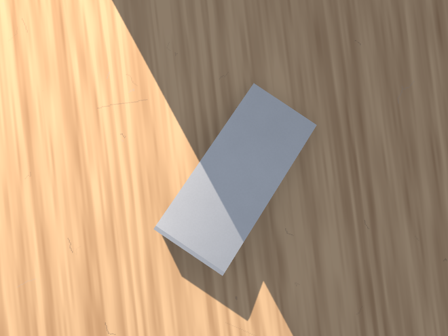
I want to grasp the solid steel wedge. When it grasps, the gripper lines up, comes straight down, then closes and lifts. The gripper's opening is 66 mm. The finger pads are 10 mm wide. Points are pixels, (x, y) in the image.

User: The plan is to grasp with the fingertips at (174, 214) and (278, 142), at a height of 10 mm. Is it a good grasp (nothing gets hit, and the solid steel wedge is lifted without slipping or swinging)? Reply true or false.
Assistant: false
